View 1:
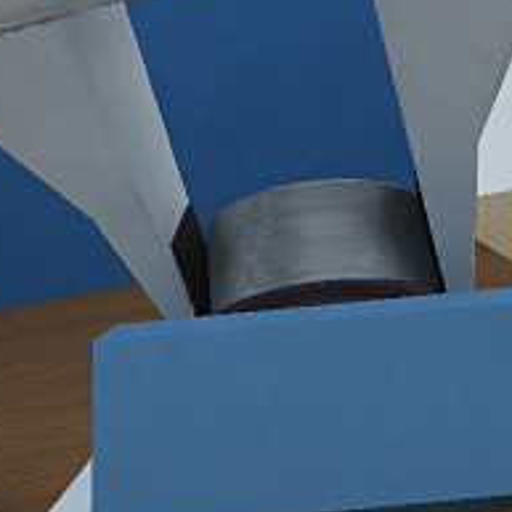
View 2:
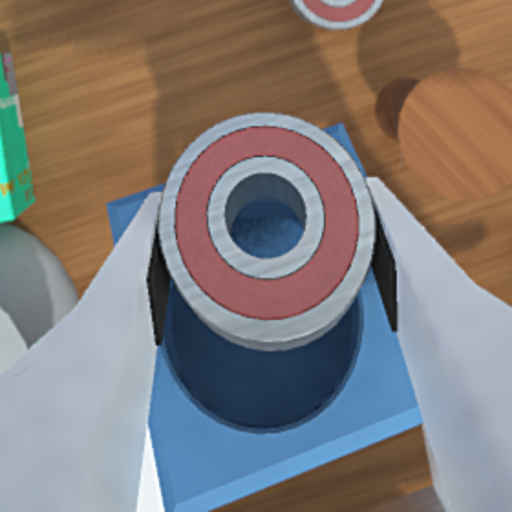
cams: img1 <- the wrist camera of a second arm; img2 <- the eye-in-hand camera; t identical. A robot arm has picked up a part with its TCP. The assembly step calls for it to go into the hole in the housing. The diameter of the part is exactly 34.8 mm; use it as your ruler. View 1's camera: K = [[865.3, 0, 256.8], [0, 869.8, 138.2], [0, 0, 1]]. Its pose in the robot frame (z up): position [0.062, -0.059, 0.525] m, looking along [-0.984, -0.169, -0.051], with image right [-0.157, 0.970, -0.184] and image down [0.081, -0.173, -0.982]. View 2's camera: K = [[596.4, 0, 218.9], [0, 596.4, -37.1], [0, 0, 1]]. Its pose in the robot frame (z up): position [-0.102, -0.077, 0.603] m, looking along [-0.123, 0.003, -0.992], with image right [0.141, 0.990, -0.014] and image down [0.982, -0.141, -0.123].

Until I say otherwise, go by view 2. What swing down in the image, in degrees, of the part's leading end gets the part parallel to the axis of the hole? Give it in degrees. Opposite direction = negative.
-1

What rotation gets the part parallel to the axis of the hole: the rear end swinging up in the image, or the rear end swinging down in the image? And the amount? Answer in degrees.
1° down

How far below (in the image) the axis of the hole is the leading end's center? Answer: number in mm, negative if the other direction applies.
-9.7

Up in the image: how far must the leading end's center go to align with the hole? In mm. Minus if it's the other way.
-9.7
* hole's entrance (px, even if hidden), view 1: [298, 349]
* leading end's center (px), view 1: [327, 315]
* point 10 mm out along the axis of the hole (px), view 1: [291, 279]
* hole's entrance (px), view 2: [258, 302]
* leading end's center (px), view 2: [267, 236]
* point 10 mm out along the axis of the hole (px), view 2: [256, 294]
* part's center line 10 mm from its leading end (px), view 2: [265, 221]
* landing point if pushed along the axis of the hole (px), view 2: [267, 243]
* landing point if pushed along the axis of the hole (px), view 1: [332, 359]

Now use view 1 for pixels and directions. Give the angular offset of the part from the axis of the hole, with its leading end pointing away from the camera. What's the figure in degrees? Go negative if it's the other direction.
-1
